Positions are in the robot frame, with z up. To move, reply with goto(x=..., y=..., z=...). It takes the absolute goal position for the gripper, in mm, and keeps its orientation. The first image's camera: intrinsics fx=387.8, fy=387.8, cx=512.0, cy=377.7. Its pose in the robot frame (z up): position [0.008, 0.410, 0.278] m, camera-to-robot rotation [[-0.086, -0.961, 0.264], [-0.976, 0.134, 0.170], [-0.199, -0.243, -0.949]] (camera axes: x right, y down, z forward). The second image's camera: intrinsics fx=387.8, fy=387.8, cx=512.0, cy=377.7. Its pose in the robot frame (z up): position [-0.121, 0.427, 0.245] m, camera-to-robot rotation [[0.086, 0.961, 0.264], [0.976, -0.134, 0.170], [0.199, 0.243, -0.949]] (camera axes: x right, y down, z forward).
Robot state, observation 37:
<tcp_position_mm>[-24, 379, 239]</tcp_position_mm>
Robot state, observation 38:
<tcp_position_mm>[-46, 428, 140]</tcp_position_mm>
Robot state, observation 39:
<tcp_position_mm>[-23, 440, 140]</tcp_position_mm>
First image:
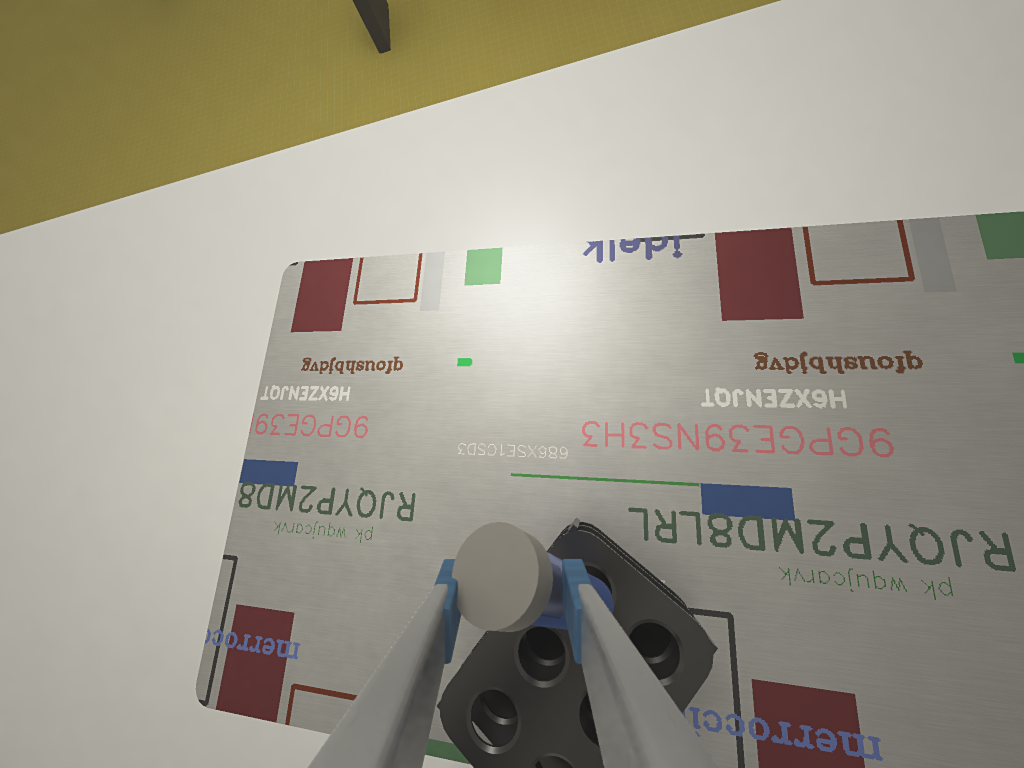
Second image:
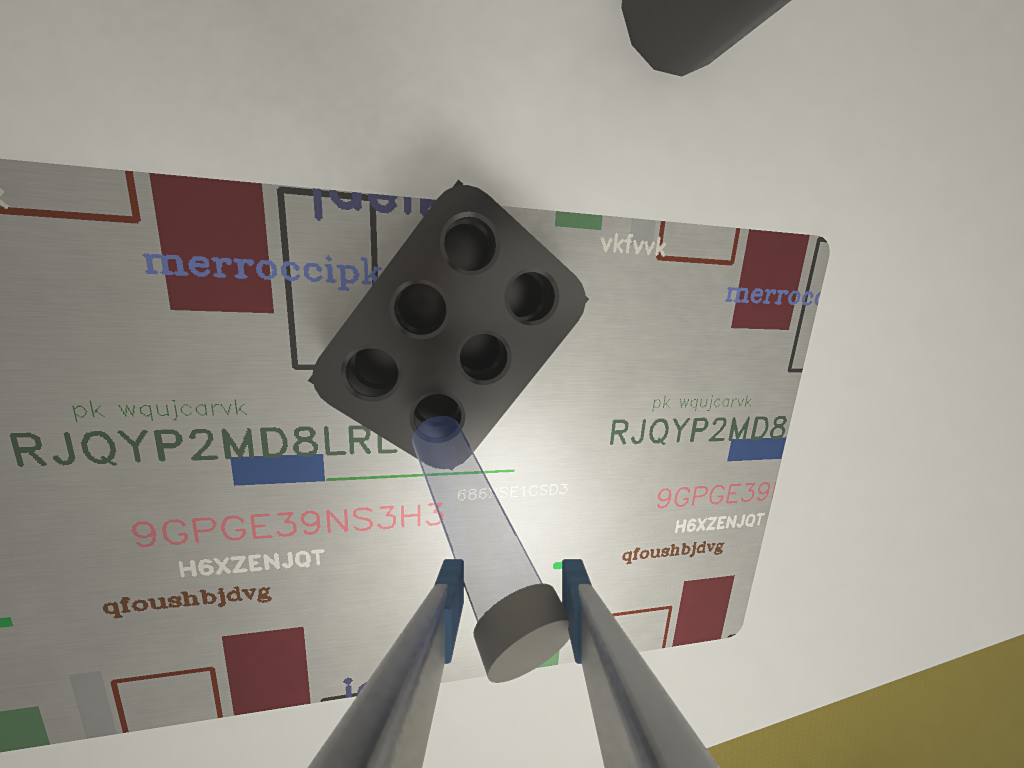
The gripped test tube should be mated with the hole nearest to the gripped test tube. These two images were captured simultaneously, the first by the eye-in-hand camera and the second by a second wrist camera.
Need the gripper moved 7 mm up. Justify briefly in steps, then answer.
Now at [-23, 440, 140]
Move by [0, 0, 7]
x: -23 + 0 = -23
y: 440 + 0 = 440
z: 140 + 7 = 147
Final answer: goto(x=-23, y=440, z=147)

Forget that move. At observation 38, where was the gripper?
[-46, 428, 140]
